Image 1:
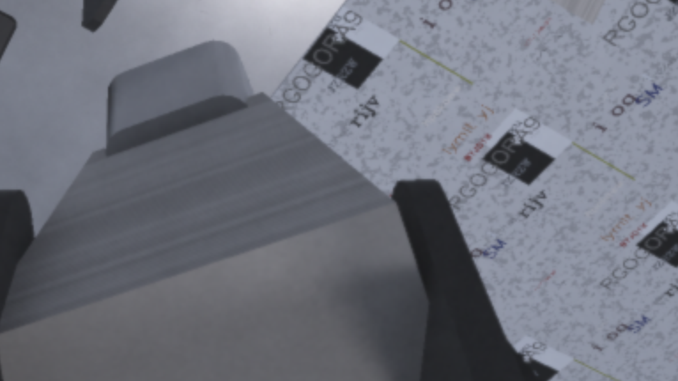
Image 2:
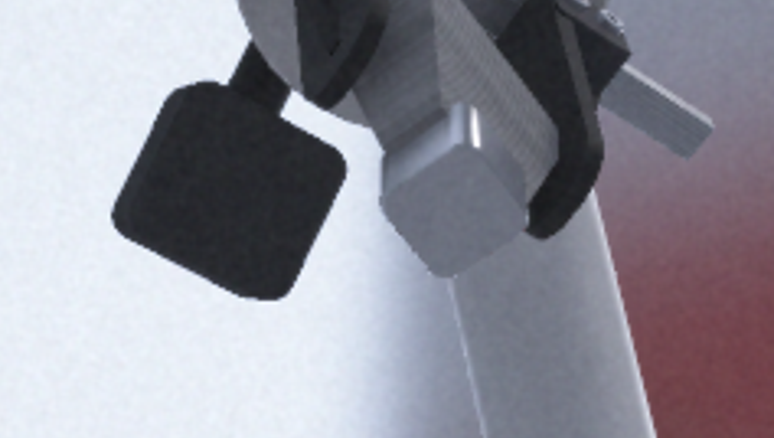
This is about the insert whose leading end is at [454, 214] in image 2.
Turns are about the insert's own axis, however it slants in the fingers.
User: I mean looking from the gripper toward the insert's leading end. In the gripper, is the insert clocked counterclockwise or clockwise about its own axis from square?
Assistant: Counterclockwise
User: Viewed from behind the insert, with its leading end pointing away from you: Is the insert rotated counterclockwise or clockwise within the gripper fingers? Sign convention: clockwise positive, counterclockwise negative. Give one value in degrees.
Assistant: -19.0
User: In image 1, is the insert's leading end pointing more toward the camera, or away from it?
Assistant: Away
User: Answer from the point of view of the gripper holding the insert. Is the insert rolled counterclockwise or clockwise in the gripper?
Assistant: Counterclockwise
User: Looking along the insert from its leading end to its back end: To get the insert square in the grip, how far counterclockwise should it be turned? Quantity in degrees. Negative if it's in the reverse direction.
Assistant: 19.0
